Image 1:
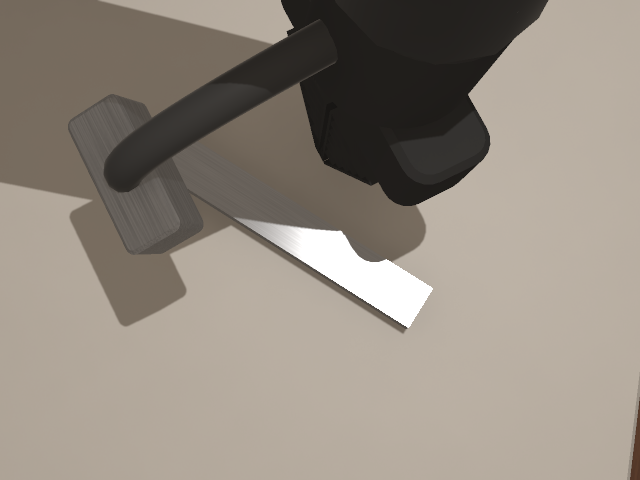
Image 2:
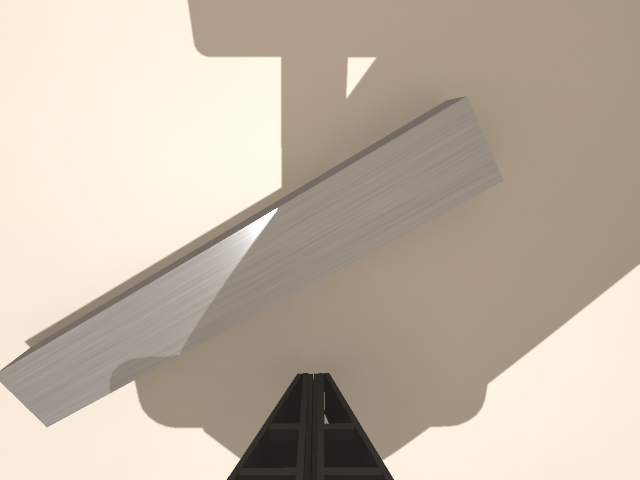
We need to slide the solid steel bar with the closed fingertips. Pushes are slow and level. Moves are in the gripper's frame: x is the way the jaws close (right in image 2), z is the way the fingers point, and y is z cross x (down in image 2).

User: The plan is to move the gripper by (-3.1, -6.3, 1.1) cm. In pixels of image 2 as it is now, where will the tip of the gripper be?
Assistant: (178, 175)

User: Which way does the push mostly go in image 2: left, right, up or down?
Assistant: up

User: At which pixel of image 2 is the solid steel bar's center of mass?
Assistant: (230, 276)

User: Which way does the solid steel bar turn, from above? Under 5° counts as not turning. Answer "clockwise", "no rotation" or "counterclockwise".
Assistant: counterclockwise

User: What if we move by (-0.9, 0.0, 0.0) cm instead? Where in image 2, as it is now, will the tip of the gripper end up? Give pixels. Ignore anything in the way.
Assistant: (283, 394)
